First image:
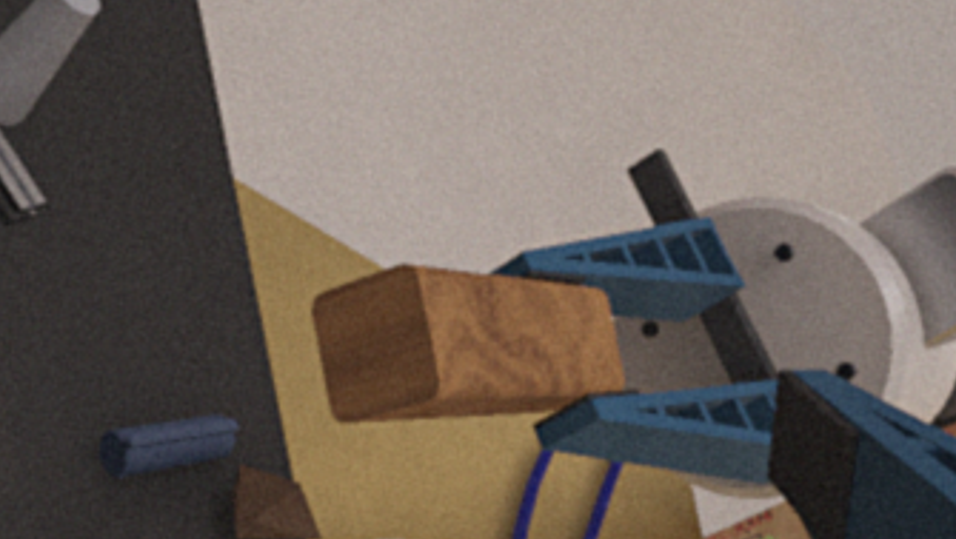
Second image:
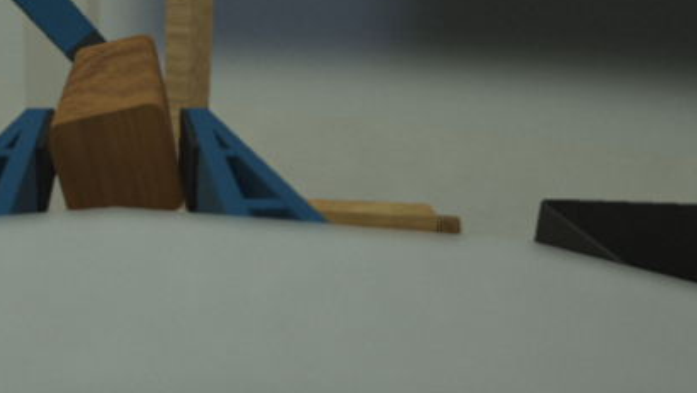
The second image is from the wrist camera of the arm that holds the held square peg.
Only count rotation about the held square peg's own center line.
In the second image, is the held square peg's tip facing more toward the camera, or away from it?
Away
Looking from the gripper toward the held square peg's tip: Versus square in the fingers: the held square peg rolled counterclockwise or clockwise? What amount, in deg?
Counterclockwise, 14 degrees
